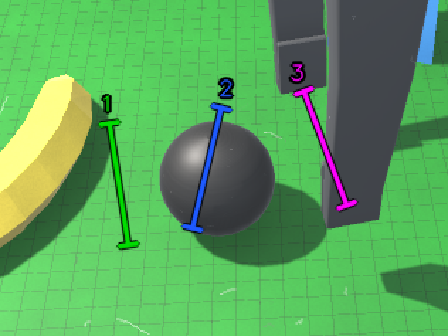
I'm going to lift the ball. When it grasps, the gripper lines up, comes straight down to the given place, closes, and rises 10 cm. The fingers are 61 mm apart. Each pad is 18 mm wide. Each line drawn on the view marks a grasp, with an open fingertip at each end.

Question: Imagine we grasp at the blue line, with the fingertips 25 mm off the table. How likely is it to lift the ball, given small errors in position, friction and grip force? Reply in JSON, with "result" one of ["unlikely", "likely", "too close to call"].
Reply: {"result": "likely"}
